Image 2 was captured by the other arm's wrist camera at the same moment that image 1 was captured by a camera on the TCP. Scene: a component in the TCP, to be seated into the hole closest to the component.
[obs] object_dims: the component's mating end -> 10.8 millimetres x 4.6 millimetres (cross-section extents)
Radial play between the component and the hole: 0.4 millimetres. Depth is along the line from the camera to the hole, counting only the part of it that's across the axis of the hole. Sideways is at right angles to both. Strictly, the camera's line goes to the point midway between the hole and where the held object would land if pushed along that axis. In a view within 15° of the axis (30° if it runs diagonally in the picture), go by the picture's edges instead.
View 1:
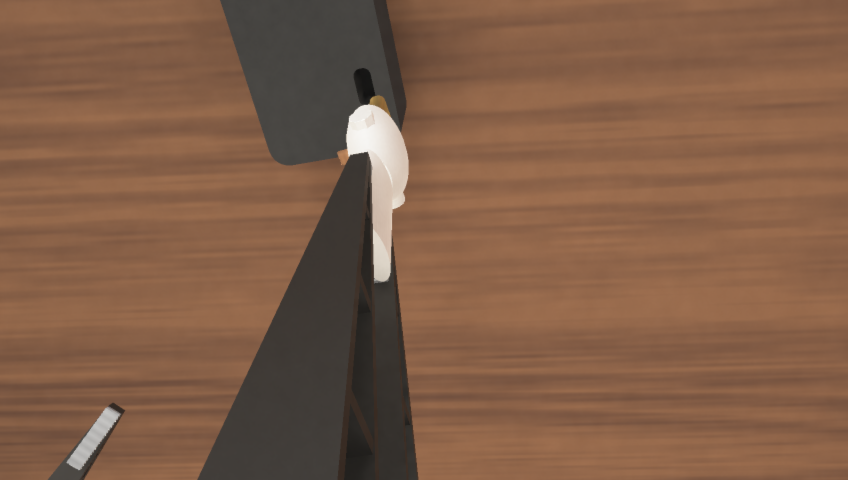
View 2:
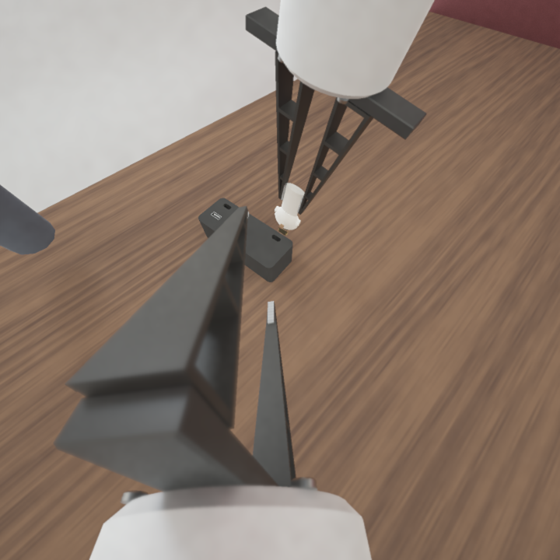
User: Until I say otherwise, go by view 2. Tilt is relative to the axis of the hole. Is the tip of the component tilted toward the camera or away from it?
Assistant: away
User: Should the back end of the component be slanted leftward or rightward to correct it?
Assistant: It should be slanted leftward.
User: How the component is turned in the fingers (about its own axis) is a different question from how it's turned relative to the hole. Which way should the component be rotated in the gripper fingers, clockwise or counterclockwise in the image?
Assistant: Clockwise
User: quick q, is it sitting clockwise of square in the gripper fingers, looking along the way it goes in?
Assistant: no
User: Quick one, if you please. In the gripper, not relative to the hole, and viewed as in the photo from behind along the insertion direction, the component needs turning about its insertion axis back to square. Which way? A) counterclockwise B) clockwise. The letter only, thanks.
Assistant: B
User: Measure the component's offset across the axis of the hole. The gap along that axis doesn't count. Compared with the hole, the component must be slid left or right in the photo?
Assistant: Left
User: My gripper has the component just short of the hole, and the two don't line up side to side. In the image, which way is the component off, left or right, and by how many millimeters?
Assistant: Right, 7.6 mm
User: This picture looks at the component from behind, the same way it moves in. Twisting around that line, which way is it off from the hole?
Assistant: Counterclockwise.
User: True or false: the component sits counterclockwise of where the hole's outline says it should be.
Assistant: True.
